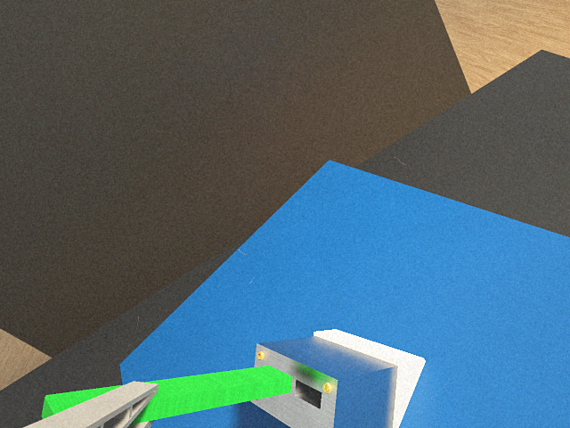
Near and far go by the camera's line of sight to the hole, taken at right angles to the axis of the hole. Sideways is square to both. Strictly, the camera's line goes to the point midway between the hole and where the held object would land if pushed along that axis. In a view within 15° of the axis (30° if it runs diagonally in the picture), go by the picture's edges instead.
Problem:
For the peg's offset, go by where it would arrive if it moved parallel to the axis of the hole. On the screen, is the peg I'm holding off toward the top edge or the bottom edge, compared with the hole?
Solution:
top

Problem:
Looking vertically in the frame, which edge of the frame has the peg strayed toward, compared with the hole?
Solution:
The top edge

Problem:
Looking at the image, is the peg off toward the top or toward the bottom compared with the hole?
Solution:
It's off toward the top of the image.

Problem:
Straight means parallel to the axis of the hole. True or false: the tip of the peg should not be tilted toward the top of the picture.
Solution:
False

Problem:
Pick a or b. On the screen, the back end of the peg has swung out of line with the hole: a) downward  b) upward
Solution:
b

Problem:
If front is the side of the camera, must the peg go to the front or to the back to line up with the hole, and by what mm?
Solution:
To the front, 8.5 mm.

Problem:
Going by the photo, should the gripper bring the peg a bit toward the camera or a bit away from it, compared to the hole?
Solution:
A bit toward the camera, 8.5 mm.
